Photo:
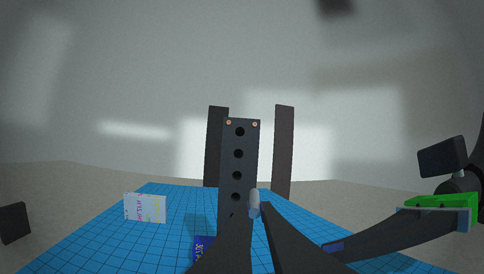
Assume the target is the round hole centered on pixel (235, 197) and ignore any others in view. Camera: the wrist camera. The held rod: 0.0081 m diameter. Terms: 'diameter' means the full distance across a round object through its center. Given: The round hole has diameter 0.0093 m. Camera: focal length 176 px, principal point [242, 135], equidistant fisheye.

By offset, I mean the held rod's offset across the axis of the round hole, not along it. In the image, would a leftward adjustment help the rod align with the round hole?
Yes
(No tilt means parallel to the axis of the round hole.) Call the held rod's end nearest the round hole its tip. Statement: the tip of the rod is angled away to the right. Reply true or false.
true
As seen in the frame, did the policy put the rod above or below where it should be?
Above
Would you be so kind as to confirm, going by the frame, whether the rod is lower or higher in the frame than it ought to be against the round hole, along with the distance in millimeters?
Higher, 8.3 mm
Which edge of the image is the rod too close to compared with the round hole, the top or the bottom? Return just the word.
top
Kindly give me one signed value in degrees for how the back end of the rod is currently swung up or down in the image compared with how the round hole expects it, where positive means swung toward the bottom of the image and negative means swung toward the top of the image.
+6°
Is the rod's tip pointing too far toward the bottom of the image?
No
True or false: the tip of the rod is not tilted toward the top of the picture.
False
